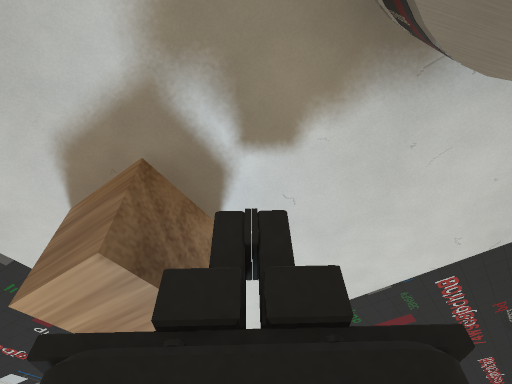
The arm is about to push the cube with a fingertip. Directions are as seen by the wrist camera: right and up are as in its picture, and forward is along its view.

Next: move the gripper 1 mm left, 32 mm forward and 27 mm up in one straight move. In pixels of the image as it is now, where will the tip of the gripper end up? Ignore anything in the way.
[250, 161]

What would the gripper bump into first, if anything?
The cube

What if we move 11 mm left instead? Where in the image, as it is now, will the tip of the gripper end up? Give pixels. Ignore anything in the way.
[221, 227]

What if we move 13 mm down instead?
[251, 263]
